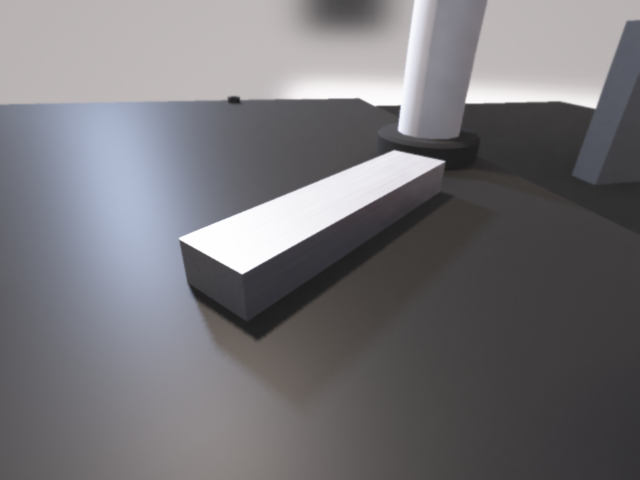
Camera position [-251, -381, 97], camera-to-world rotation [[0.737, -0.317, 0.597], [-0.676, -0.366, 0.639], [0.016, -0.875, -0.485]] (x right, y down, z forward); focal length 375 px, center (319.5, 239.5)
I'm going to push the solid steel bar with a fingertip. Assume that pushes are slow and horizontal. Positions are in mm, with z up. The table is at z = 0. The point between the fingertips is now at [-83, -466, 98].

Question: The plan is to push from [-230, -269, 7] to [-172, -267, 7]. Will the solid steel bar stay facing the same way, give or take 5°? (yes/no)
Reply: yes
